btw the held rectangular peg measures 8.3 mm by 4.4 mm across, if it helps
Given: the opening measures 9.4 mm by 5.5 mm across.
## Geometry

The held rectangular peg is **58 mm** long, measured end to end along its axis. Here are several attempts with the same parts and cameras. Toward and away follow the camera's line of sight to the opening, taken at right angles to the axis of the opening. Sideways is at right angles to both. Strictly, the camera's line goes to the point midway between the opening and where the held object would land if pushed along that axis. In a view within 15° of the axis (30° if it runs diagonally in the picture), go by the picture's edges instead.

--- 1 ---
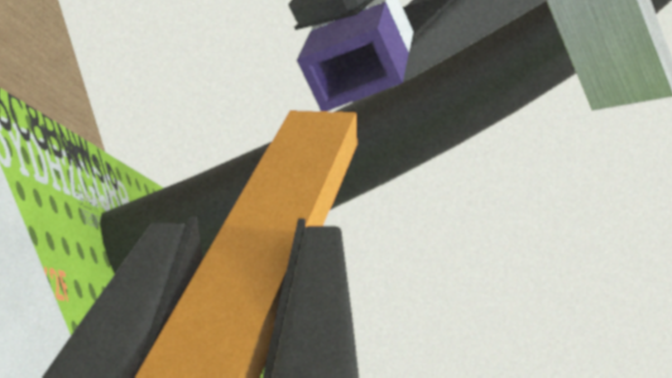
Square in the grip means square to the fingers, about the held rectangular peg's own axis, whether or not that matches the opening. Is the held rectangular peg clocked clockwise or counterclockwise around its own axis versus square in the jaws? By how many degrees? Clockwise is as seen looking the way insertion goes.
0°

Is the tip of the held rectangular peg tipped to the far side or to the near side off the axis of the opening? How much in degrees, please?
near side, 3°

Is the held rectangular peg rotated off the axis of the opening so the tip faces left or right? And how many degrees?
right, 3°

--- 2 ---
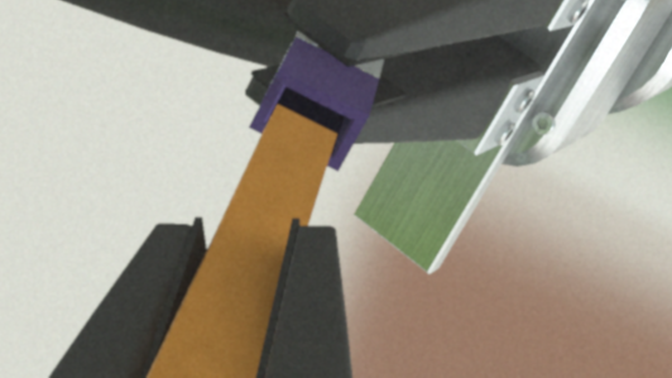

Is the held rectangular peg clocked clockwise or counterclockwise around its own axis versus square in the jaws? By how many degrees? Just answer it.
clockwise, 28°

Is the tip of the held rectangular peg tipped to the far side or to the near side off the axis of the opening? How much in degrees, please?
0°

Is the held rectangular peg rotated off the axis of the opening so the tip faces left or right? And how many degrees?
0°

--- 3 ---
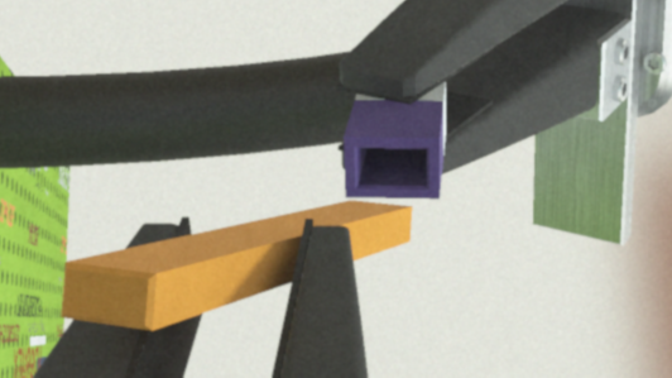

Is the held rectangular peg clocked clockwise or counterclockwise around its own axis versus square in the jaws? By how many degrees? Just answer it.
clockwise, 3°

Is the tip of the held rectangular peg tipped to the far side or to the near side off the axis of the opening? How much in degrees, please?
far side, 18°

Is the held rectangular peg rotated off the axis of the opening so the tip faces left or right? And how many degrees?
right, 20°

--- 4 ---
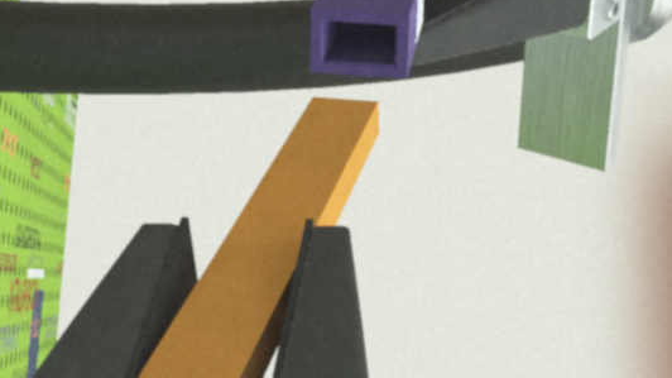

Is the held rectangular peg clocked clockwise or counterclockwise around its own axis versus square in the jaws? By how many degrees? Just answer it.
0°

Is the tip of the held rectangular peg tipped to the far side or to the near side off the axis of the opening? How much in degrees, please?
near side, 6°

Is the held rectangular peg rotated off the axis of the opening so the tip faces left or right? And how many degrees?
right, 4°

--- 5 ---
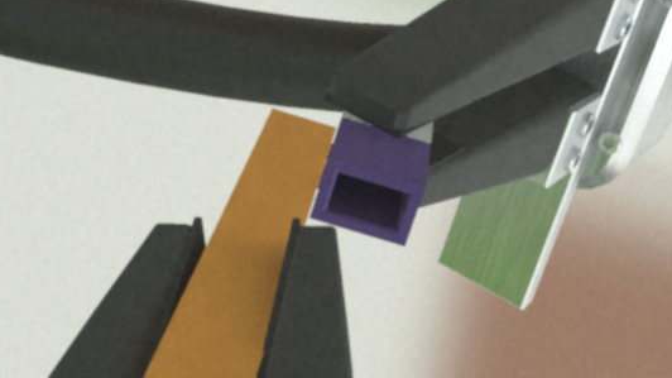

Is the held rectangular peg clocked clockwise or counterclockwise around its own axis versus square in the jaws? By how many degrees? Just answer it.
clockwise, 17°

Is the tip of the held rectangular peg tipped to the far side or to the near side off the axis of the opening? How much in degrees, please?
0°

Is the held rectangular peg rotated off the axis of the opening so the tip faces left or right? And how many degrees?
0°
